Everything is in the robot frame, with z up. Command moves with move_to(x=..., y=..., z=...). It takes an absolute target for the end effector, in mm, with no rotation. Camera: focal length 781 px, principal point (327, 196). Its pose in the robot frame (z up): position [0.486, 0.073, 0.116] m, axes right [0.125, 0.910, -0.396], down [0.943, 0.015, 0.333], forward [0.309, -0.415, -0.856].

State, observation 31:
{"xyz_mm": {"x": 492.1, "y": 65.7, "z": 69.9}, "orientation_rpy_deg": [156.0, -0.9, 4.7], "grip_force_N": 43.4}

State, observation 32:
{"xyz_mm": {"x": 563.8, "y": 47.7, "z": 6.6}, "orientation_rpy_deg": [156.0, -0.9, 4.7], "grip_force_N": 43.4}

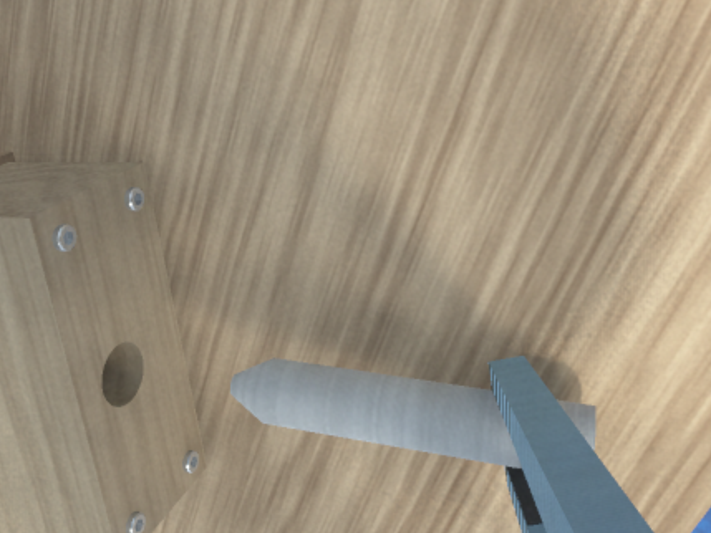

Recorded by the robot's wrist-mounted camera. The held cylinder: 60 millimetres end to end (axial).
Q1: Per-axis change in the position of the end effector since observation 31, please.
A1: {"x": 71.7, "y": -18.0, "z": -63.3}
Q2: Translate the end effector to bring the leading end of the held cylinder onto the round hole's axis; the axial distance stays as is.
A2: move_to(x=561.7, y=47.7, z=10.9)
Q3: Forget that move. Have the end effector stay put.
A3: move_to(x=563.8, y=47.7, z=6.6)
